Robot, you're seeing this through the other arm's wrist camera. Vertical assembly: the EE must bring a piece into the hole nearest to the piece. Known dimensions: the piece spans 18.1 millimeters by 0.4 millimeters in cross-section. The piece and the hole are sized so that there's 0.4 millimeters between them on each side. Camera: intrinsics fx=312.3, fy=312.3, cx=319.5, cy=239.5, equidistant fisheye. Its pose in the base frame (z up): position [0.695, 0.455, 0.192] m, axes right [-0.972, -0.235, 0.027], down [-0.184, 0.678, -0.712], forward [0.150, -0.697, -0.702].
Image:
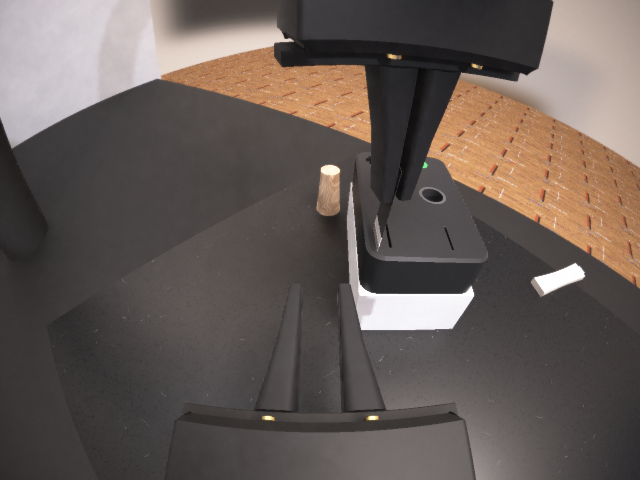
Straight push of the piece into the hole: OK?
Not yet. Swing the piece's top 3.8° left, pivoting on its tip. Move the piece 6.6 mm right and 6.0 mm farther from the camera. Then guide it straight in.
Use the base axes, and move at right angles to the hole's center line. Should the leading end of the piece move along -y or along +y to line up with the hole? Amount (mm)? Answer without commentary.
5.6 mm -y
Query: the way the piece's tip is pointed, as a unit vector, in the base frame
[0.07, 0.01, -1.00]
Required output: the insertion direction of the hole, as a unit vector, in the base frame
[0.00, 0.00, -1.00]
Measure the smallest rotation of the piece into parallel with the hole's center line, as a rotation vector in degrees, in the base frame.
[-1, 4, 0]
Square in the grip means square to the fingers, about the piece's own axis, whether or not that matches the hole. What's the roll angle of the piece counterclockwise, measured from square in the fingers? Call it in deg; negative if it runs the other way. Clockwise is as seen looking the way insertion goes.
-15.6
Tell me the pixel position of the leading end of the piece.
(375, 239)
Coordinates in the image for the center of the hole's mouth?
(388, 235)
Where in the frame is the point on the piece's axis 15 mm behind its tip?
(381, 218)
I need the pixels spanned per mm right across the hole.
1.8
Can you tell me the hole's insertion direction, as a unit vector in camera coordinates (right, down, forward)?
[-0.03, 0.71, 0.70]
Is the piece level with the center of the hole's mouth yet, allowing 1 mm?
yes
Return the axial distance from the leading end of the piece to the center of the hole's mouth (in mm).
0.2
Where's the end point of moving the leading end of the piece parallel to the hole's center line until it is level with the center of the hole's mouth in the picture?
(375, 239)
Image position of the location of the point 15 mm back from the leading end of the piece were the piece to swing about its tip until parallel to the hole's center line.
(379, 218)
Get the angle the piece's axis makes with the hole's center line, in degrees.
4.0
